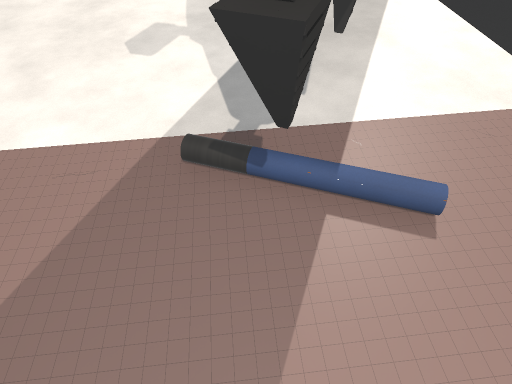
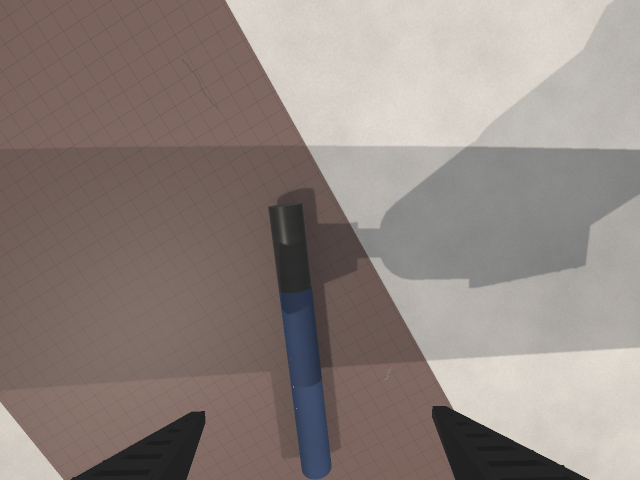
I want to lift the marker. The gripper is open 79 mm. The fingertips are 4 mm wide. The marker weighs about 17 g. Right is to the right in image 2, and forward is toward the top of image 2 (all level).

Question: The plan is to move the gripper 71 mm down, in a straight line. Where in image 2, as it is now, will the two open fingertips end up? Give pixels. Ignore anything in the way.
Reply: (244, 330) and (390, 327)

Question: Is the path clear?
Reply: No.

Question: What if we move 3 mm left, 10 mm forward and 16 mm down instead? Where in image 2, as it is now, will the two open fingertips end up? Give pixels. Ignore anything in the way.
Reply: (209, 365) and (413, 361)

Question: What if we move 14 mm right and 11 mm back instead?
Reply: (246, 443) and (469, 438)
